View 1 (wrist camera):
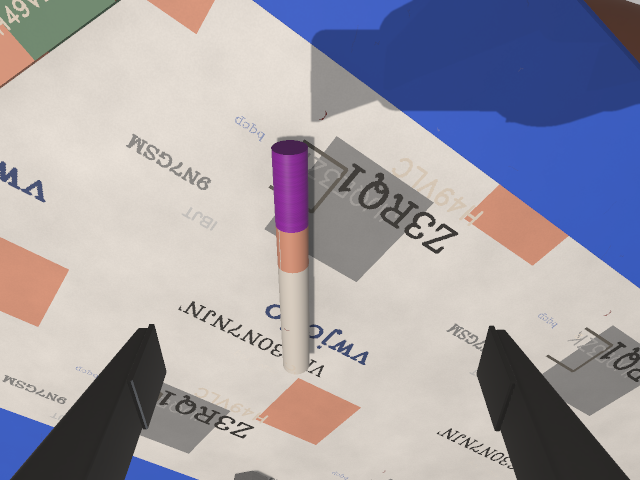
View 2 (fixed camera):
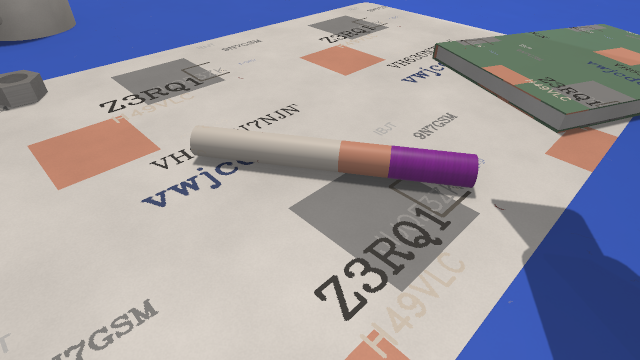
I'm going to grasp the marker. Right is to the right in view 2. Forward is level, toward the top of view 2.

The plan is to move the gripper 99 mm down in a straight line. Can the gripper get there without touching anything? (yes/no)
yes
